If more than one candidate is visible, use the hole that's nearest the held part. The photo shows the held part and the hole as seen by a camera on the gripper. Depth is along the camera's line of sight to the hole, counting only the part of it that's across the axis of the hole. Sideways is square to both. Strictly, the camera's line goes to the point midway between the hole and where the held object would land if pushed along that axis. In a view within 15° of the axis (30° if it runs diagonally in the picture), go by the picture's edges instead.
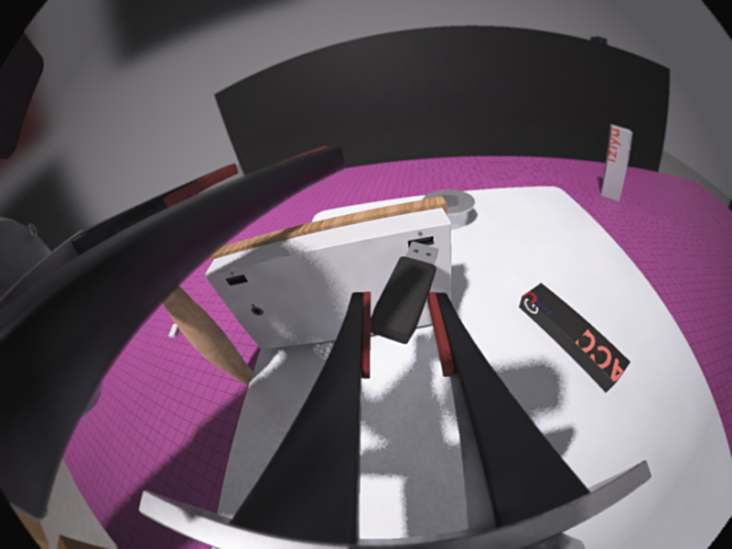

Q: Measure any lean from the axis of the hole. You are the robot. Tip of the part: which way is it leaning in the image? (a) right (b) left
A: a
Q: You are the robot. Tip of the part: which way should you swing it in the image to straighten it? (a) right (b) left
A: b
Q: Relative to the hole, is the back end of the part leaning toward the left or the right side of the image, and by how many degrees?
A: Toward the left side, 26 degrees
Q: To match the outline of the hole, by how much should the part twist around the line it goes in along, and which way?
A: Anticlockwise, 12°.
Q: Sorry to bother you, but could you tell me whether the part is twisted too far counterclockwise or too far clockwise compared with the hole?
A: Clockwise
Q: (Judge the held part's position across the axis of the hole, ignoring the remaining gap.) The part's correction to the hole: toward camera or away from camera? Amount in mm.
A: Away from camera, 3 mm.
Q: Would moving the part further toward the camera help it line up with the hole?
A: No
